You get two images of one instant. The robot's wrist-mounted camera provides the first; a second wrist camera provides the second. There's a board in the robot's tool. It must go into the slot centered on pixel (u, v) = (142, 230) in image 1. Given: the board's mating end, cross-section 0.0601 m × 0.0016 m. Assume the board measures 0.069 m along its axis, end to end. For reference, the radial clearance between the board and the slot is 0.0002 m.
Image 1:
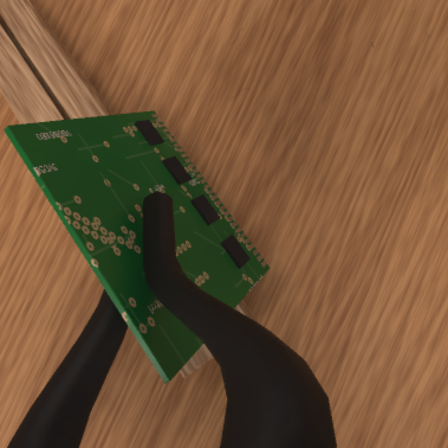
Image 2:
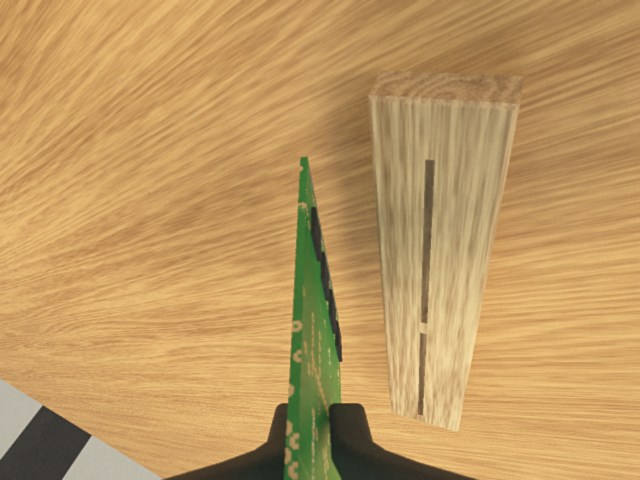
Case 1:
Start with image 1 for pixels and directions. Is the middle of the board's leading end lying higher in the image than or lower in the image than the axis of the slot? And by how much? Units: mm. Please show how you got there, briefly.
Leading end at (207, 187), slot at (142, 230)
Gap along the axis ≈ 5.7 mm
Pushed straight in, it lands at (209, 187)
Its miss has a component of 42.7 px toward the top of the picture
Scale that way ≈ 3.13 px/mm
Offset = 42.7 / 3.13 = 13.6 mm
Answer: higher, 13.6 mm
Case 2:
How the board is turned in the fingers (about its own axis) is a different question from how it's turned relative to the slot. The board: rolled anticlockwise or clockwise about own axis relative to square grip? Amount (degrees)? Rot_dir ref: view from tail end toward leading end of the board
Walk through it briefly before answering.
Across its leading end, its midline runs from (154, 114) to (266, 266)
Square in the fingers, that would run from (163, 107) to (255, 272)
So it's rolled about 8° anticlockwise
Answer: anticlockwise, 8 deg
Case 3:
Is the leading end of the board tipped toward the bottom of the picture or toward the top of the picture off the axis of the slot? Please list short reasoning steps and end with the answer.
Leading end at (207, 187)
50 mm back along its center line: (127, 224)
If it were straight, that would be at (187, 175)
The difference has a component of 47.6 px toward the bottom of the picture
At about 4.46 px/mm, that's 47.6 / 4.46 = 10.7 mm
Its tail end leans asin(10.7 / 50) = 12° that way, so its leading end points toward the top of the picture
Answer: up
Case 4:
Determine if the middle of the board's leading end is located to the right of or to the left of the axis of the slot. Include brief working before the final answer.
Leading end at (207, 187), slot at (142, 230)
Gap along the axis ≈ 5.7 mm
Pushed straight in, it lands at (209, 187)
Its miss has a component of 67.6 px to the right
Scale that way ≈ 3.05 px/mm
Offset = 67.6 / 3.05 = 22.2 mm
Answer: right
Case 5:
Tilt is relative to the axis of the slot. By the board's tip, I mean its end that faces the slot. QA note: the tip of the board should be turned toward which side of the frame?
Left
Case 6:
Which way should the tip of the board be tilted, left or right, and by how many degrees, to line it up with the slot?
Left, 17 degrees
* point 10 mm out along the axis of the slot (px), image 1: (135, 231)
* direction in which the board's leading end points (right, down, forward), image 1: [0.47, -0.05, 0.88]
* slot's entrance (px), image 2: (426, 256)
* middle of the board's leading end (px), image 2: (322, 250)
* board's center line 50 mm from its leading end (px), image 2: (323, 445)
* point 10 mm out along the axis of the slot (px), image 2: (417, 286)
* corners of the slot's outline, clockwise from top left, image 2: (425, 161), (434, 162), (427, 322), (420, 321)
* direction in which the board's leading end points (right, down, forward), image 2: [0.00, -0.71, 0.70]
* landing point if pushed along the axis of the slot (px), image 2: (330, 235)
